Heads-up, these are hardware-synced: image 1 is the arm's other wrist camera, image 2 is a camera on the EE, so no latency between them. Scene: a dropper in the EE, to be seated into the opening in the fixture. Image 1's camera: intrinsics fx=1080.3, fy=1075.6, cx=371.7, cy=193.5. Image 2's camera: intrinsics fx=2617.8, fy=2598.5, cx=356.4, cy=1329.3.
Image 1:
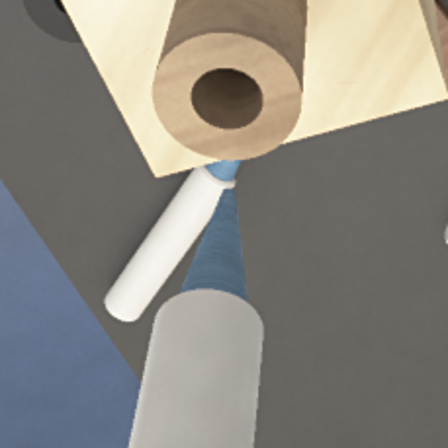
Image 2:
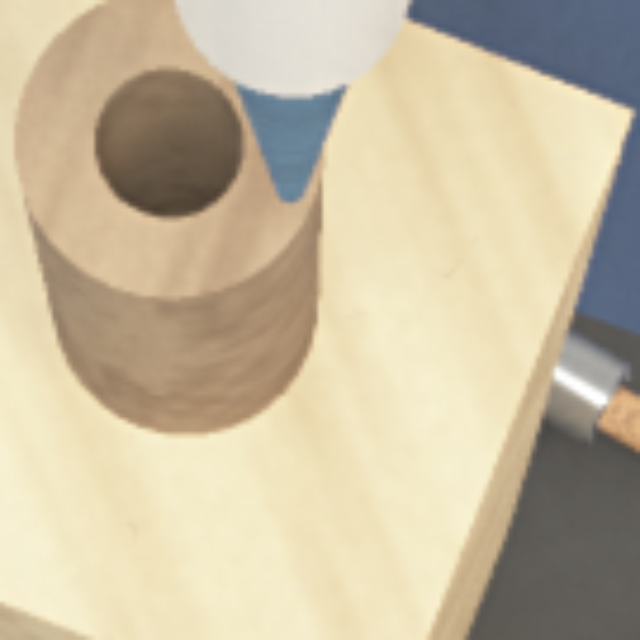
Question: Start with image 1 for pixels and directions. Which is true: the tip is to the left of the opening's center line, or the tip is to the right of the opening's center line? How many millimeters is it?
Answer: 2.4 mm right

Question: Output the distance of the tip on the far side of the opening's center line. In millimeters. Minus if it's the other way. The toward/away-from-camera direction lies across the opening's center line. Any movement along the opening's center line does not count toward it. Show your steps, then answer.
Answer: Image 1: tip at (228, 193), opening at (227, 99)
Image 2: tip at (290, 188), opening at (169, 143)
Let g be the gap along the axis, d the offset away from image 1's camera, and s the offset to the right in image 1
s ≈ 2.4 mm
In image 1 it looks 14.3 mm out along the axis: 0.53 g + 0.85 d - 0.01 s = 14.3
In image 2 it looks -3.6 mm out along the axis: 0.4 g - 0.76 d + 0.52 s = -3.6
Solving: g = 9.1 mm, d = 11.2 mm
So: 11.2

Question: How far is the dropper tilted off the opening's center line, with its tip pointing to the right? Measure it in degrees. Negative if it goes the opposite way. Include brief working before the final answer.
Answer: Tip at (228, 193)
30 mm back along its center line: (209, 327)
If it were straight, that would be at (209, 327)
The difference has a component of 0.0 px to the right
At about 7.61 px/mm, that's 0.0 / 7.61 = 0.0 mm
Its tail end leans asin(0.0 / 30) = 0° that way
So: 0

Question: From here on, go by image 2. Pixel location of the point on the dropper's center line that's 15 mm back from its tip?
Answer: (291, 93)

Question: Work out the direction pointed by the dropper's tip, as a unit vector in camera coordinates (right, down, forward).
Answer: [-0.03, -0.02, 1.00]

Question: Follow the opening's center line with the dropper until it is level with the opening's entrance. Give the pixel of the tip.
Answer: (290, 239)

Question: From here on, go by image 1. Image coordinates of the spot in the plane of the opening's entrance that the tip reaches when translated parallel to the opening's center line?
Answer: (233, 159)
